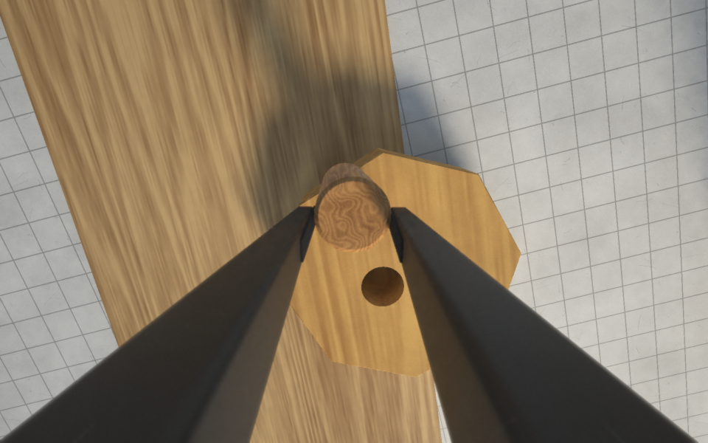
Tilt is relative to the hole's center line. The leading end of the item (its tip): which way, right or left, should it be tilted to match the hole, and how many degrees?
Right, 2°

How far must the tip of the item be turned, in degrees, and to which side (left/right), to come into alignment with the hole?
2 degrees, right

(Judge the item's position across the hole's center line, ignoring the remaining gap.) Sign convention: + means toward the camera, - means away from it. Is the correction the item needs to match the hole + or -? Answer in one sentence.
The correction is -.

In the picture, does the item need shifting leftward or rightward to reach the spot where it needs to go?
It needs shifting rightward.

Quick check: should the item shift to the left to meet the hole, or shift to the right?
It should shift to the right.

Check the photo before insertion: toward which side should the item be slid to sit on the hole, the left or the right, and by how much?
The right, 11.0 mm

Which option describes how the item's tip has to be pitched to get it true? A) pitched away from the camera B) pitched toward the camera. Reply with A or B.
B

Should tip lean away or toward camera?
toward

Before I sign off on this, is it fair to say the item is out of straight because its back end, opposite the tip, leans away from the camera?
No
